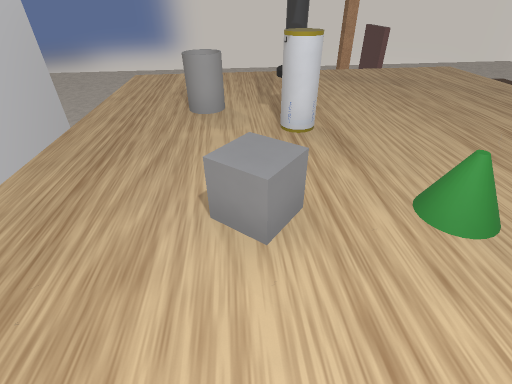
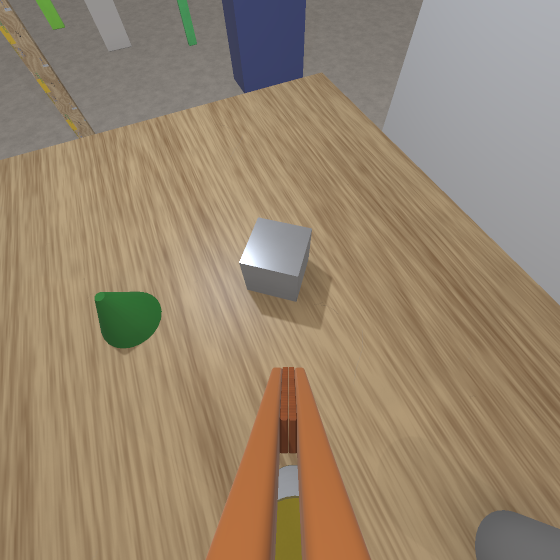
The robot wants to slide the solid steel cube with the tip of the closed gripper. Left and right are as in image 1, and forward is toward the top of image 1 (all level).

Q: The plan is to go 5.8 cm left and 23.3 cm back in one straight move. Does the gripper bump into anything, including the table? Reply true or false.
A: false
